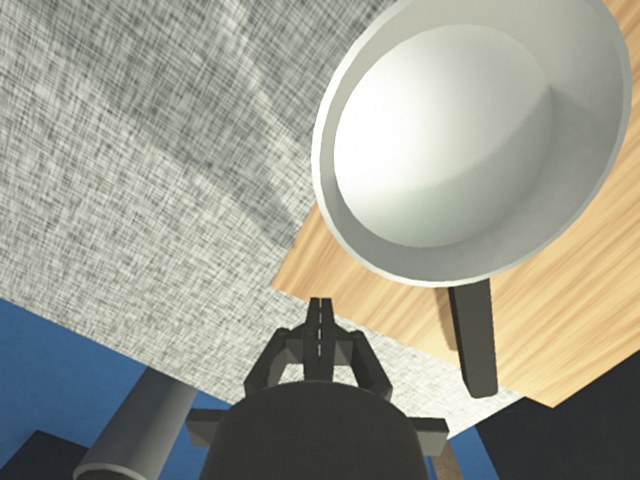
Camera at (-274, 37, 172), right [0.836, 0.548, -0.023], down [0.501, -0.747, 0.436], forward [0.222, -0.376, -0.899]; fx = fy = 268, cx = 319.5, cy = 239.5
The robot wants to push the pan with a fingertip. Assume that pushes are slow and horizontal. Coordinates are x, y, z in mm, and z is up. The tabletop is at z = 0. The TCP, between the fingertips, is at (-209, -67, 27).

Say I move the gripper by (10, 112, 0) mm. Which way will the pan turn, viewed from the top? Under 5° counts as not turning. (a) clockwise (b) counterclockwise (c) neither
c
